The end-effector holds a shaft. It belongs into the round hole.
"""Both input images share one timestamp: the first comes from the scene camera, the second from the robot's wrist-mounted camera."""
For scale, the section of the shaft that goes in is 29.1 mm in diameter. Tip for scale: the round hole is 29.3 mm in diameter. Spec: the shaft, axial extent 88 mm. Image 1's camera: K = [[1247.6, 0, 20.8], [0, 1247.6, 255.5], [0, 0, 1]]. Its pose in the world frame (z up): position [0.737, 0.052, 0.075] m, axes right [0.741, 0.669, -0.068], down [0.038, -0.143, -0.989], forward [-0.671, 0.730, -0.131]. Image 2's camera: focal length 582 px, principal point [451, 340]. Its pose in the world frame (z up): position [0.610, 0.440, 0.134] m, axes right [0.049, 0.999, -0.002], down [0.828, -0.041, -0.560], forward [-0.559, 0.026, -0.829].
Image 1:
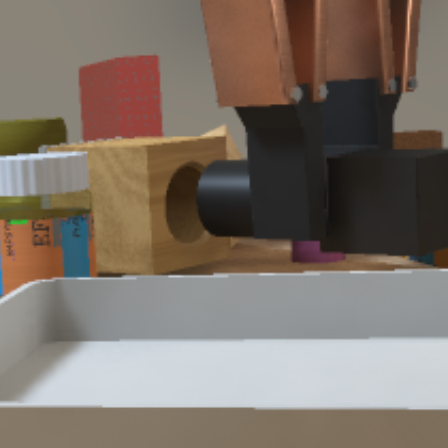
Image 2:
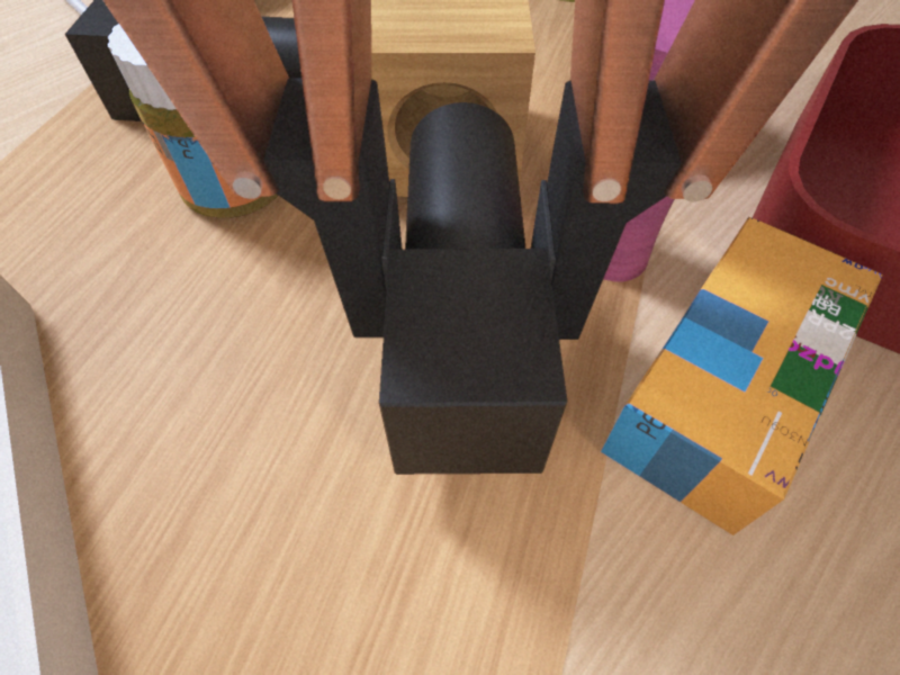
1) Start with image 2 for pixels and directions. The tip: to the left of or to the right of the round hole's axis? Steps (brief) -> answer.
Tip at [462, 149], round hole at [444, 135]
Gap along the axis ≈ 9.2 mm
Pushed straight in, it lands at [462, 128]
Its miss has a component of 17.3 px to the right
Scale that way ≈ 3.47 px/mm
Offset = 17.3 / 3.47 = 5.0 mm
Answer: Right

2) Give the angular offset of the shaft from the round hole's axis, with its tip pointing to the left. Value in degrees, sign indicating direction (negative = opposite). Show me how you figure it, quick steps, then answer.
Tip at [462, 149]
50 mm back along its center line: [466, 289]
If it were straight, that would be at [463, 289]
The difference has a component of 2.7 px to the right
At about 4.35 px/mm, that's 2.7 / 4.35 = 0.6 mm
Its rear end leans asin(0.6 / 50) = 1° that way, so its tip points to the left
Answer: +1

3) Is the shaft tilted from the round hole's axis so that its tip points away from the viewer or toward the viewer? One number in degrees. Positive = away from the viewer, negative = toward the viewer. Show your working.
Tip at [462, 149]
50 mm back along its center line: [466, 289]
If it were straight, that would be at [463, 289]
The difference has a component of 0.0 px away from the viewer
At about 2.75 px/mm, that's 0.0 / 2.75 = 0.0 mm
Its rear end leans asin(0.0 / 50) = 0° that way
Answer: 0

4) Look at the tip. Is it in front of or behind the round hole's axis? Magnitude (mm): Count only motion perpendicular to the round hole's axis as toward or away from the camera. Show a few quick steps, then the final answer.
Image 2: tip at [462, 149], round hole at [444, 135]
Image 1: tip at [219, 198], round hole at [192, 205]
Let g be the gap along the axis, d the offset away from image 2's camera, and s the offset to the right in image 2
s ≈ 5.0 mm
In image 2 it looks 3.5 mm out along the axis: 0.6 g + 0.8 d - 0.02 s = 3.5
In image 1 it looks 10.1 mm out along the axis: 0.79 g + 0.08 d + 0.6 s = 10.1
Solving: g = 9.2 mm, d = -2.4 mm
Answer: In front, 2.4 mm
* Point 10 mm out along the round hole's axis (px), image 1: [213, 205]
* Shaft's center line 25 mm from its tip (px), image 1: [276, 199]
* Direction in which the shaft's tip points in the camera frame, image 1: [-0.71, -0.04, 0.70]
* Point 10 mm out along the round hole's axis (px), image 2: [444, 158]
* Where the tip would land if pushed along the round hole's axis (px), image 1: [200, 197]
